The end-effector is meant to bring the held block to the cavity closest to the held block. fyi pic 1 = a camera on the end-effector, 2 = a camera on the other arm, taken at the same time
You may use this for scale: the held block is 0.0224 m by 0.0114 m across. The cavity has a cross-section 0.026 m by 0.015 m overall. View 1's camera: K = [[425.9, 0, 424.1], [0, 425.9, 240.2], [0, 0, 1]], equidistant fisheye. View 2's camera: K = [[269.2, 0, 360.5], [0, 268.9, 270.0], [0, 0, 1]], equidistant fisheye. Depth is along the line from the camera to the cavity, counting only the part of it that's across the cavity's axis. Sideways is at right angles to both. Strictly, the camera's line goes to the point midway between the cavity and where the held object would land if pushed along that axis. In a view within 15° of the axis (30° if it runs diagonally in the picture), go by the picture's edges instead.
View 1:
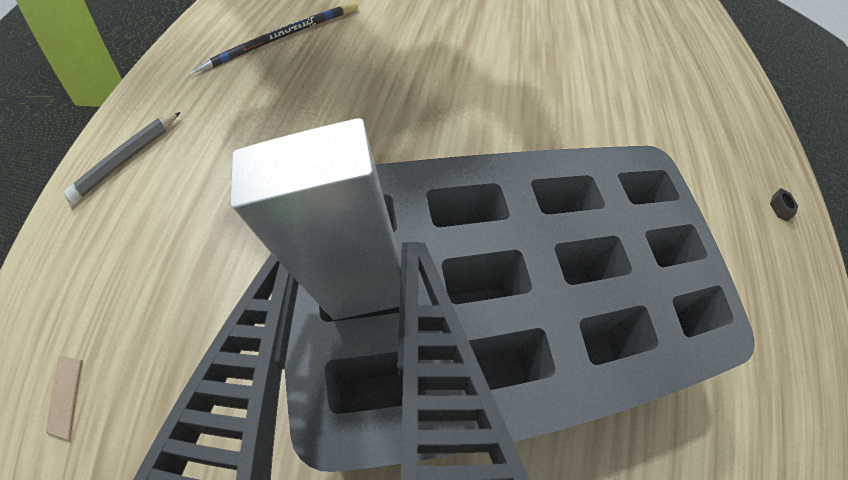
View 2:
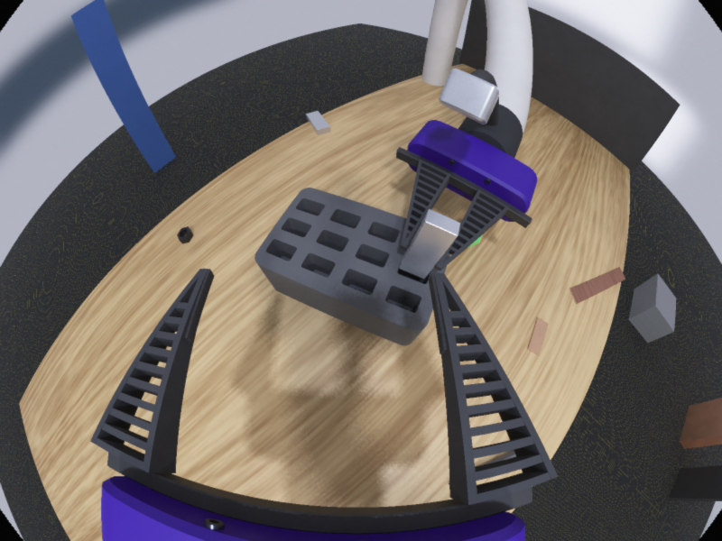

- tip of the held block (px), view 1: [368, 293]
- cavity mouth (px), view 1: [362, 293]
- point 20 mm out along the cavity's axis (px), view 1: [356, 261]
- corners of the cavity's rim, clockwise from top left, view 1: [316, 275], [403, 264], [411, 311], [320, 322]
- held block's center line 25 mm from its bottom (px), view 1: [348, 258]
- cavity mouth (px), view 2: [414, 271]
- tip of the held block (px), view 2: [413, 268]
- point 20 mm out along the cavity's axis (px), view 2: [419, 259]
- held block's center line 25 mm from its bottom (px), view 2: [423, 252]
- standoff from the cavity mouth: 2.2 mm
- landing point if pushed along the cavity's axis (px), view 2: [413, 269]
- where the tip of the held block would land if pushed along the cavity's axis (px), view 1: [368, 296]
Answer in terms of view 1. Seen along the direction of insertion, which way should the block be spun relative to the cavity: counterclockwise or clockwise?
It should be spun clockwise.
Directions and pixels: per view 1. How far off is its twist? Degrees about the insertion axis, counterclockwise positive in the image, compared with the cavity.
+2
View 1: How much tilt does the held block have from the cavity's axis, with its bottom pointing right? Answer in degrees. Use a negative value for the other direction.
7
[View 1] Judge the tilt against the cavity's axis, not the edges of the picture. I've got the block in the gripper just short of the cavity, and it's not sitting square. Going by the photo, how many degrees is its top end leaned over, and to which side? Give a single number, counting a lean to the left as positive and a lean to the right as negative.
7°
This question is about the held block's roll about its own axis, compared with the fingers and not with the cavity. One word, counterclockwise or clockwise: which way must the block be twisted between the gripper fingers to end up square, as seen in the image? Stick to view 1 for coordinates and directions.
clockwise
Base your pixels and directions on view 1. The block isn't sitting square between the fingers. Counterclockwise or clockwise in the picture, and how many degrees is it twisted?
Counterclockwise, 12°
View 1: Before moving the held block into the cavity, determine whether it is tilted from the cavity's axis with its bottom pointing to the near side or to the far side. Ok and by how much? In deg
2 degrees to the far side
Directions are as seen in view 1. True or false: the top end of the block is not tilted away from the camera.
True
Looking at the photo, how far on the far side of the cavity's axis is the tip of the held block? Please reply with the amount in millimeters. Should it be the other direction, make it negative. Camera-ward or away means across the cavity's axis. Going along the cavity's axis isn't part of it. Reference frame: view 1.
-1.5
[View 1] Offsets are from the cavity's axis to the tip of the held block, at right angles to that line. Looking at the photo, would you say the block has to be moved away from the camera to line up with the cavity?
Yes
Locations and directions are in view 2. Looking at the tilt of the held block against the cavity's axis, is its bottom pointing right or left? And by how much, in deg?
7 degrees left
